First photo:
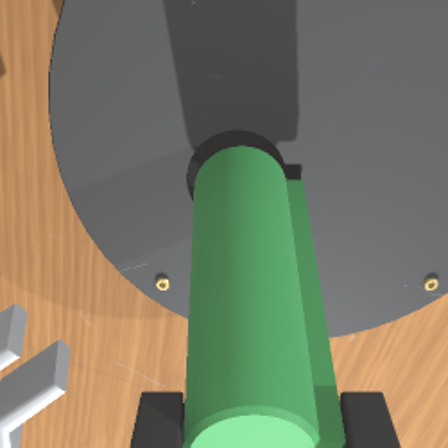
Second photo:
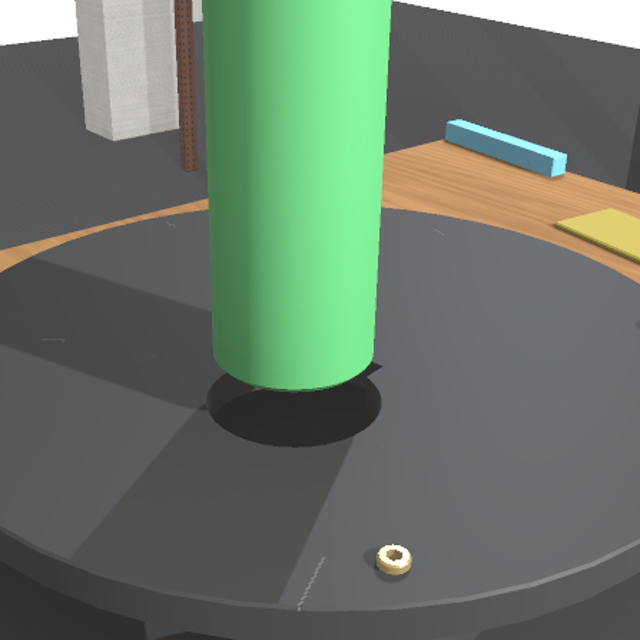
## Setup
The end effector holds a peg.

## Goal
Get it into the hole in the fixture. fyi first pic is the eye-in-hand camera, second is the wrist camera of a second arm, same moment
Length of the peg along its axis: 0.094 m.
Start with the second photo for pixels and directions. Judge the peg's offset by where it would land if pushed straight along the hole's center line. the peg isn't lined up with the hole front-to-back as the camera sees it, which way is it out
back, away from the camera

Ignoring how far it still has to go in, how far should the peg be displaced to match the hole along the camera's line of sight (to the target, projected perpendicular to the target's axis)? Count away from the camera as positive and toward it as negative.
-1 mm
